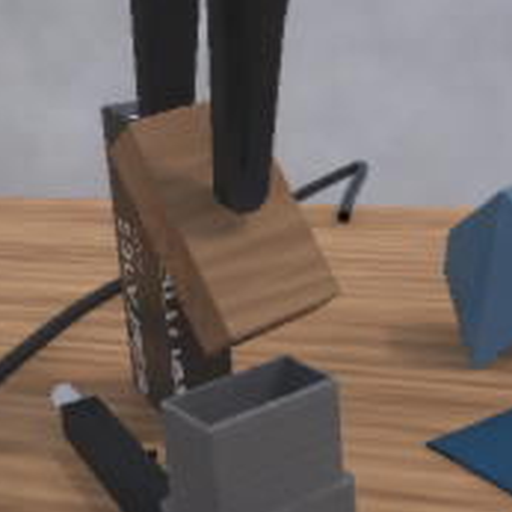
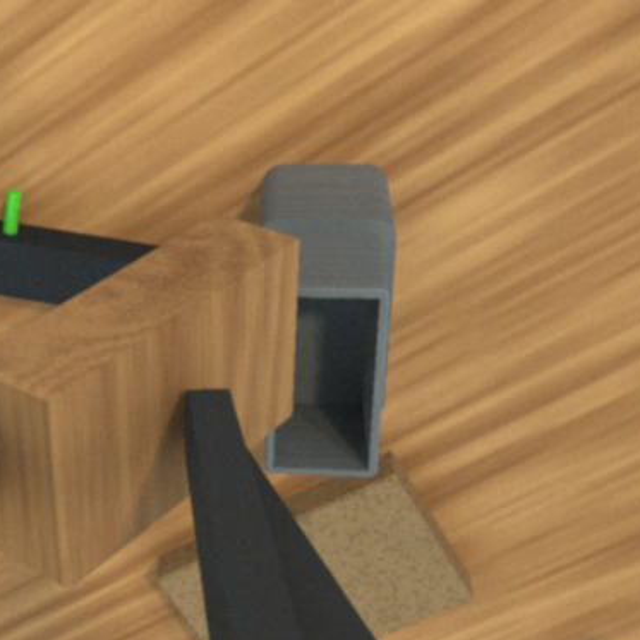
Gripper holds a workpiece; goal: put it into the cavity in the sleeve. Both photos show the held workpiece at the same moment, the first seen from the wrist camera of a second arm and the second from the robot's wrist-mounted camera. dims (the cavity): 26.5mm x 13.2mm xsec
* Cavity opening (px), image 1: [249, 389]
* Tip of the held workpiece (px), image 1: [275, 326]
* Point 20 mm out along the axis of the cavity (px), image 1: [240, 283]
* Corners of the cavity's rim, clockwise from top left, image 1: [166, 401], [285, 356], [330, 377], [208, 426]
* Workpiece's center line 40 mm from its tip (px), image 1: [185, 141]
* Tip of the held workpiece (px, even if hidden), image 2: [257, 314]
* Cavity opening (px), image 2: [324, 386]
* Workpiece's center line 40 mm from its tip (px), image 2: [48, 457]
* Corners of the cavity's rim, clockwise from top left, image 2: [277, 296], [380, 298], [368, 471], [273, 467]
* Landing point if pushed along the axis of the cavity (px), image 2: [258, 296]
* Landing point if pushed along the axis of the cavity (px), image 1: [277, 353]
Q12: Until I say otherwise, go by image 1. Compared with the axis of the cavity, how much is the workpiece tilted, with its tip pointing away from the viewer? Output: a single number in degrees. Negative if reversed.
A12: -26
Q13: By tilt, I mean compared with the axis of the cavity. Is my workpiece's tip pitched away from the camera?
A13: No.
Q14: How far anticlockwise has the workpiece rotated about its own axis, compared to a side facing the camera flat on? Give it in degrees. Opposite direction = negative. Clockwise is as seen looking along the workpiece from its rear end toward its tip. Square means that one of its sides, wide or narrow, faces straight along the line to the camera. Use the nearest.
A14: +30
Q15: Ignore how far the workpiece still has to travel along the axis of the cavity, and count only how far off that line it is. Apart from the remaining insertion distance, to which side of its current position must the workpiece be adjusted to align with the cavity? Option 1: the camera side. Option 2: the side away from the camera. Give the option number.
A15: 1
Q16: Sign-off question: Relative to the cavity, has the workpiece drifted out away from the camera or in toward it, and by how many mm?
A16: Out away from the camera, 15 mm
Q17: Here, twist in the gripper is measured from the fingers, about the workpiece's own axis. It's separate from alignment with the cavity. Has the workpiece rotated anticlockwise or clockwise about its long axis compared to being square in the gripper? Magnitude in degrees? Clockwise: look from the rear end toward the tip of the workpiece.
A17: Anticlockwise, 3°
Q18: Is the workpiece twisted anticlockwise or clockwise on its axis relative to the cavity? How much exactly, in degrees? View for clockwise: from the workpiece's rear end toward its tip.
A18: Clockwise, 2°
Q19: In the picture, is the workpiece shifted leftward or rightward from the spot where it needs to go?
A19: It's shifted rightward.
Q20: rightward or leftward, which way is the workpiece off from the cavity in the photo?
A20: rightward
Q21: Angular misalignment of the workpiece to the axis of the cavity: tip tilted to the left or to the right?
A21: Right
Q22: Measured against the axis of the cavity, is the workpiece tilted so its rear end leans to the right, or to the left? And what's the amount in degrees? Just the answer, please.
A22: Left, 21°
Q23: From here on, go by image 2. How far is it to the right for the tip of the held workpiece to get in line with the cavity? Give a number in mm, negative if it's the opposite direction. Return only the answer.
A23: +9
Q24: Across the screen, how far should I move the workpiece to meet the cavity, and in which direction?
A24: 9 mm to the right
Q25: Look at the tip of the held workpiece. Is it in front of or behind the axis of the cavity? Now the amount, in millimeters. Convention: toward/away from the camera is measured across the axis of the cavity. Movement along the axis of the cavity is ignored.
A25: In front, 13 mm
